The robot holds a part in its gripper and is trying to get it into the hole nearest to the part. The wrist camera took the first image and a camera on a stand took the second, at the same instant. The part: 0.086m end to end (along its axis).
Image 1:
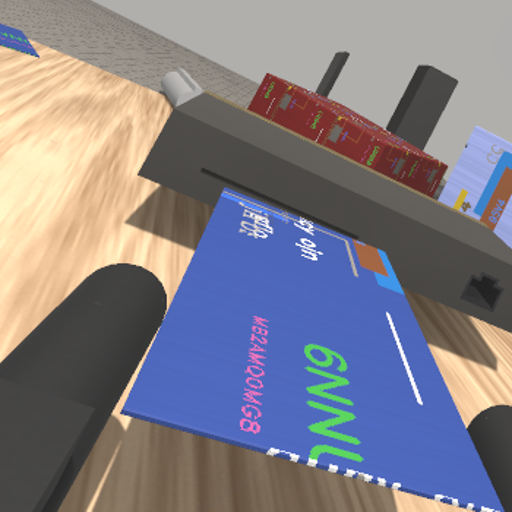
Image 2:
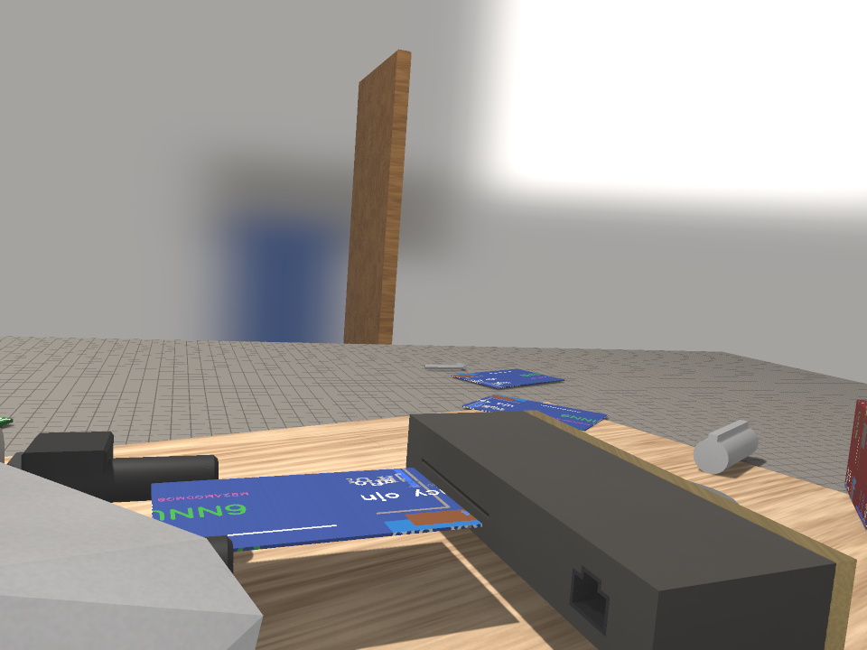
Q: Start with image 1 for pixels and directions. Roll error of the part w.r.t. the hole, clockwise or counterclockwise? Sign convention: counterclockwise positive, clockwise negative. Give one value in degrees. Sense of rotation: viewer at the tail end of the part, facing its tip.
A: 1

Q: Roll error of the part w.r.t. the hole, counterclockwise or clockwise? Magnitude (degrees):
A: 1 deg counterclockwise

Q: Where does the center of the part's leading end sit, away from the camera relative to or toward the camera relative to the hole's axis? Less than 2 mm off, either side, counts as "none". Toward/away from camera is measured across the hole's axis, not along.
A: away

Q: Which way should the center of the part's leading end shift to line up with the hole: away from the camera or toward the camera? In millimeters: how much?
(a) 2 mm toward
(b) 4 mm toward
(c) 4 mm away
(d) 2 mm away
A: b

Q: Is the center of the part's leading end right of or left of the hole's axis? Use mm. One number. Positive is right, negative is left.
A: 7

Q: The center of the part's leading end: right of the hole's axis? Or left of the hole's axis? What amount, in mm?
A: 7 mm right

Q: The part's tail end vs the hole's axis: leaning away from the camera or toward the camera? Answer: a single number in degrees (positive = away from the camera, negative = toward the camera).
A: 0
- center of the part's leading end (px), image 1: (307, 221)
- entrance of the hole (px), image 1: (282, 205)
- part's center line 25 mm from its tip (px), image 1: (311, 257)
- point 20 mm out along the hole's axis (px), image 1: (281, 229)
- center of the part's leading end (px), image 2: (444, 493)
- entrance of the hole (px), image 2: (451, 485)
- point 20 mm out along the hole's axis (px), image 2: (394, 489)
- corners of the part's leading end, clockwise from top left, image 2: (415, 468), (480, 521), (480, 525), (415, 471)
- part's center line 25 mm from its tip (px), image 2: (369, 499)
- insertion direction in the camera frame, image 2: [0.92, 0.03, 0.39]
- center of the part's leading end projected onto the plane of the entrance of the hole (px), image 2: (462, 492)
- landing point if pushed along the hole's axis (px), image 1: (306, 214)
